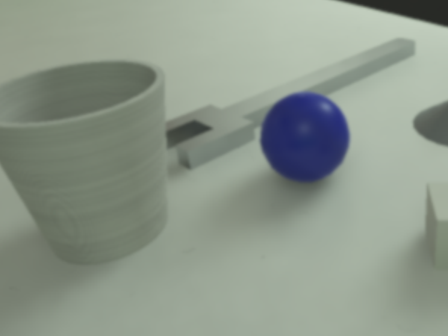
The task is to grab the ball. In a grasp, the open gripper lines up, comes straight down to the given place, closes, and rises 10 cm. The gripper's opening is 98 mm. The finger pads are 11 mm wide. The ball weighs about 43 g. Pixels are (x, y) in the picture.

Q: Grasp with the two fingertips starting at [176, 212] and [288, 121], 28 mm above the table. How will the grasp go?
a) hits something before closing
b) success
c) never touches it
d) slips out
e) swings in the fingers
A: a
